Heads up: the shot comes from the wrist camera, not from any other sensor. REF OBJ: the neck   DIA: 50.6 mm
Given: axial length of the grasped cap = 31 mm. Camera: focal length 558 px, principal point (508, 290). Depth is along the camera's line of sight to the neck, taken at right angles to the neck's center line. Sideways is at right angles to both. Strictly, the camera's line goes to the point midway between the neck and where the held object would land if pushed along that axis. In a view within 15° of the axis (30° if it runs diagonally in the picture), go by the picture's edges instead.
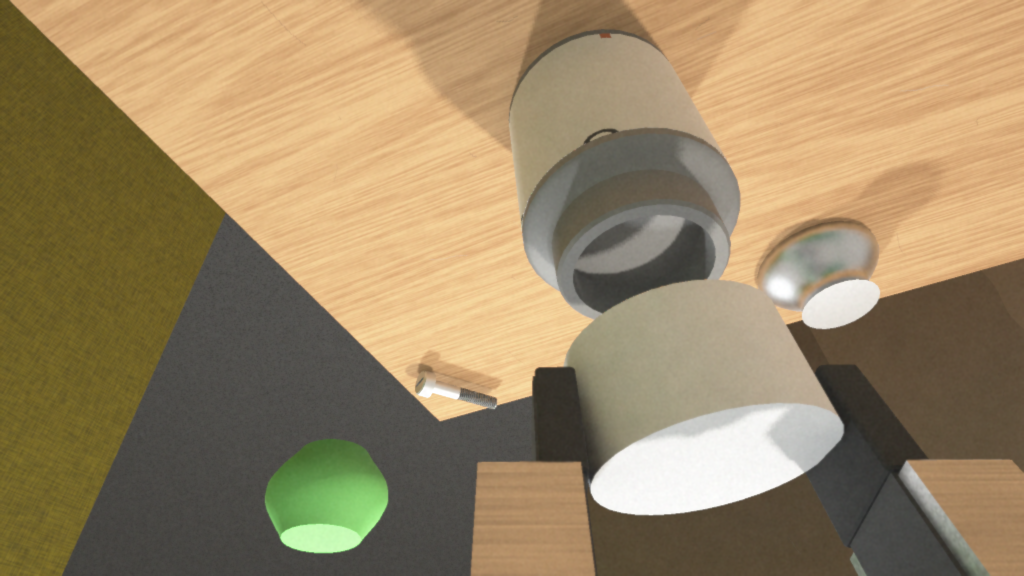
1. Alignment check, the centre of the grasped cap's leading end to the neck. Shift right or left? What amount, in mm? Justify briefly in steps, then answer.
Leading end at (668, 351), neck at (643, 270)
Gap along the axis ≈ 29.2 mm
Pushed straight on, it lands at (642, 271)
Its miss has a component of 0.9 px left
Scale that way ≈ 3.52 px/mm
Offset = 0.9 / 3.52 = 0.3 mm
Answer: 0.3 mm right
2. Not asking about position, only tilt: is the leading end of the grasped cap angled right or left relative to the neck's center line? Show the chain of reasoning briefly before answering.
Leading end at (668, 351)
30 mm back along its center line: (711, 462)
If it were straight, that would be at (704, 460)
The difference has a component of 6.6 px right
At about 4.69 px/mm, that's 6.6 / 4.69 = 1.4 mm
Its back end leans asin(1.4 / 30) = 3° that way, so its leading end points left
Answer: Left
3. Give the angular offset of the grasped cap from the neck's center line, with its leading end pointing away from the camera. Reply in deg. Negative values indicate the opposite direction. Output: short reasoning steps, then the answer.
If it were straight, the grasped cap would be seen about 56° from end-on
It's seen about 59° from end-on
Its back end leans 59 - 56 = 3° away from the camera, so its leading end points towards the camera
Answer: -3
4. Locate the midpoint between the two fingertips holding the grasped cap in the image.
(686, 405)
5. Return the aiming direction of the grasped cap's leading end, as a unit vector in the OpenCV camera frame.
[-0.13, -0.75, 0.65]
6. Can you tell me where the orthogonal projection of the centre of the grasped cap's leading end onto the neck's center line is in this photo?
(669, 350)
